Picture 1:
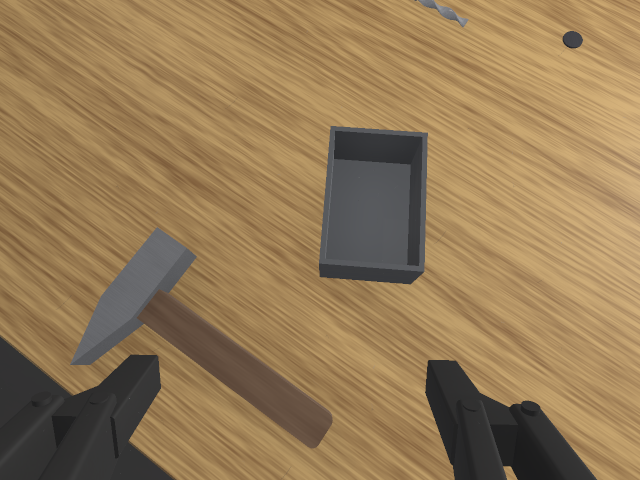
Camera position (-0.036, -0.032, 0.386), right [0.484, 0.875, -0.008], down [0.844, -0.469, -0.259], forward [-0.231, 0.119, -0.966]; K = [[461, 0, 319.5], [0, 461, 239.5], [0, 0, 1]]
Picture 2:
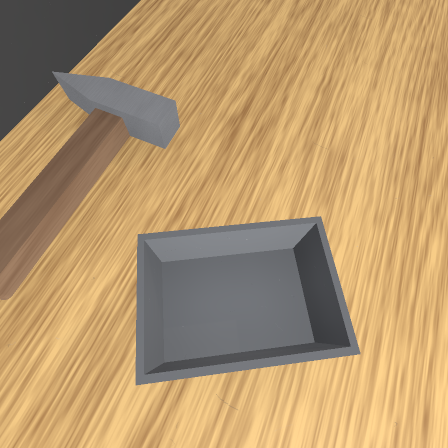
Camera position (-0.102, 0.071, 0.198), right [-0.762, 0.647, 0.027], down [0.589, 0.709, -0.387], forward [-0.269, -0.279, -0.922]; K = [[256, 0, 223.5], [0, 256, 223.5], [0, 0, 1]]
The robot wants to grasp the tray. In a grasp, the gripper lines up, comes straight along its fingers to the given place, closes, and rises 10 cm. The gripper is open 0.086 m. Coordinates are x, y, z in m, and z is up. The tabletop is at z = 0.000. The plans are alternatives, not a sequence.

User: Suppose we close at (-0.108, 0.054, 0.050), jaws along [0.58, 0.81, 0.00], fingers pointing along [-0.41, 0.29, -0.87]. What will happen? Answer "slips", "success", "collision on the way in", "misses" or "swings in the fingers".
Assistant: success

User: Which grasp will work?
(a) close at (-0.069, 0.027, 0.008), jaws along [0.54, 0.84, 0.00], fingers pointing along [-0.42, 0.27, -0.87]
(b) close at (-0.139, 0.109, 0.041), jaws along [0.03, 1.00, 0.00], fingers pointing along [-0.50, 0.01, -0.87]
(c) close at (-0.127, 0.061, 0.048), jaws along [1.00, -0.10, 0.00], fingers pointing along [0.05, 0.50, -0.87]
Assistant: (b)

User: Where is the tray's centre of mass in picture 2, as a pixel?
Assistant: (236, 297)
